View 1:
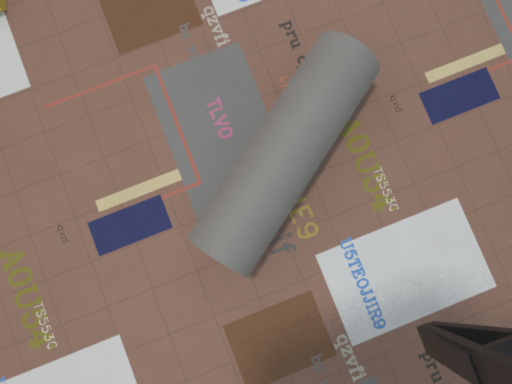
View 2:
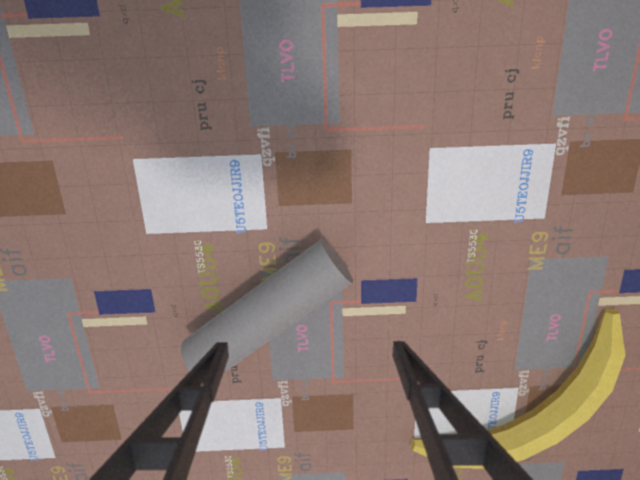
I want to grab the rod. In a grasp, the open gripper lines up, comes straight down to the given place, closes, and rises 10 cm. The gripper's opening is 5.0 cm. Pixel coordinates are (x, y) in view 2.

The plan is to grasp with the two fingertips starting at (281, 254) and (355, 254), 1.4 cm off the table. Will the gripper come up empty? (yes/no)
yes
